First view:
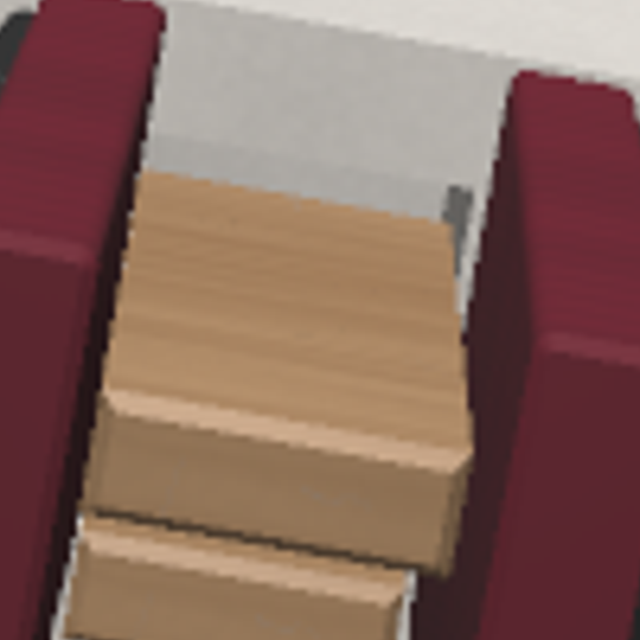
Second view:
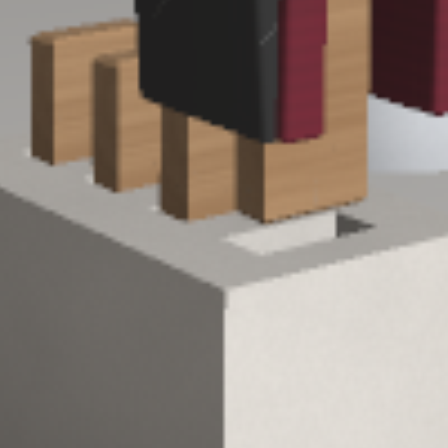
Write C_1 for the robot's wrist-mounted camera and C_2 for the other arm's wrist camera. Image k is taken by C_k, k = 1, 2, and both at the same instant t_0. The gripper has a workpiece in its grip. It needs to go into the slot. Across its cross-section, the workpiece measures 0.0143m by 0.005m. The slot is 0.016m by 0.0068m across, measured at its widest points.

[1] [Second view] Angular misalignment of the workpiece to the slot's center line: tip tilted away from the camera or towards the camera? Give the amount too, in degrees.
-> 0 deg

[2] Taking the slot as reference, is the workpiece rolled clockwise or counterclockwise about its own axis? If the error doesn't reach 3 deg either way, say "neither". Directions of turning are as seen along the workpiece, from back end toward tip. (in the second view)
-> neither

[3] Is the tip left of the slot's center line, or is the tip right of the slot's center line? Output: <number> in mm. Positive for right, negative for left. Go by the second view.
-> 0
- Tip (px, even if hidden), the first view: (286, 244)
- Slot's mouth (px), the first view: (291, 229)
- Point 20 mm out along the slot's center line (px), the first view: (284, 367)
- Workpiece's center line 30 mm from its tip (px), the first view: (276, 471)
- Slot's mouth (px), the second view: (299, 232)
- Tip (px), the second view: (301, 209)
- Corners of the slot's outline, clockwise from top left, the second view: (221, 238), (336, 211), (377, 227), (261, 255)
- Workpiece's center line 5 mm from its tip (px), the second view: (301, 163)
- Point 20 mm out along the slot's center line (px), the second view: (301, 51)
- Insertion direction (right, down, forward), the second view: [0.00, 0.99, 0.13]
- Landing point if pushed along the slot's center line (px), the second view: (301, 232)
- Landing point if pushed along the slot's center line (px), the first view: (287, 228)
